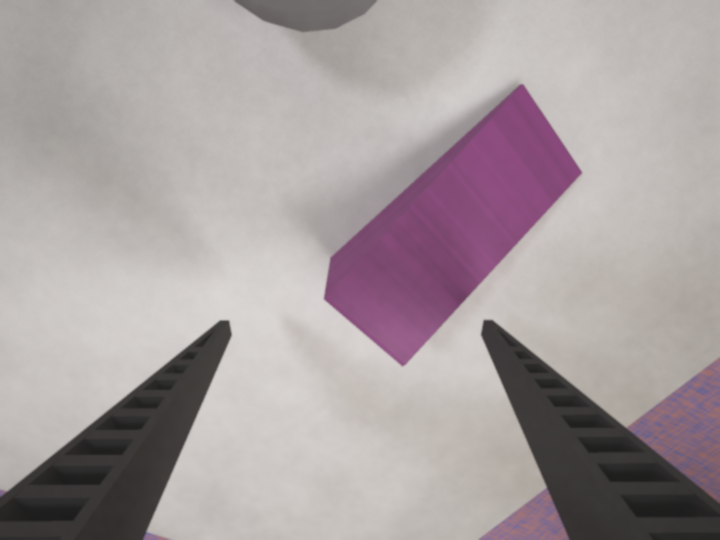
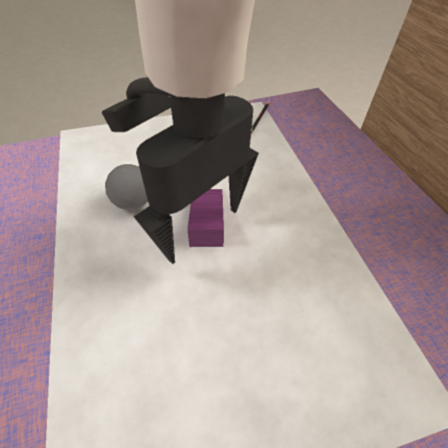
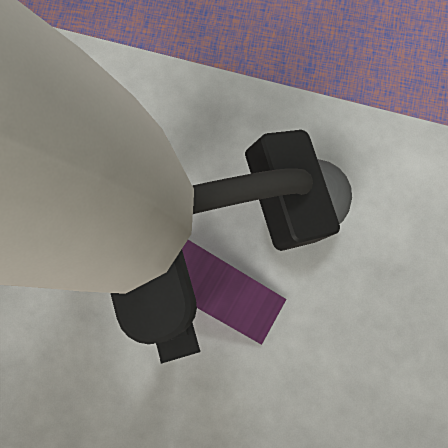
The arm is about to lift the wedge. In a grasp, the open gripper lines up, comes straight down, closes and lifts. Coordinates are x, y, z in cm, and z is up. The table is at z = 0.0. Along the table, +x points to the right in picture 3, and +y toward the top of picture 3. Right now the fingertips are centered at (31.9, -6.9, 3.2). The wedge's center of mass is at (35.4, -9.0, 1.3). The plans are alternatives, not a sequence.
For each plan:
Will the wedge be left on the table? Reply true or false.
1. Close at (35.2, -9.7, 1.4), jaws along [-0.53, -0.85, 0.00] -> false
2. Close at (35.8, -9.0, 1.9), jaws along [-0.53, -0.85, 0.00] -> false
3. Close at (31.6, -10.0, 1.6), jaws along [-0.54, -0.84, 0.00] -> false
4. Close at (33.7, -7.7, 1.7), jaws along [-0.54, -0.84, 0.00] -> false
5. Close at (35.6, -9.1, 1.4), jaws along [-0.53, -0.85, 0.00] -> false
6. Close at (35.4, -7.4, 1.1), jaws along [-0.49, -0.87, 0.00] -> false
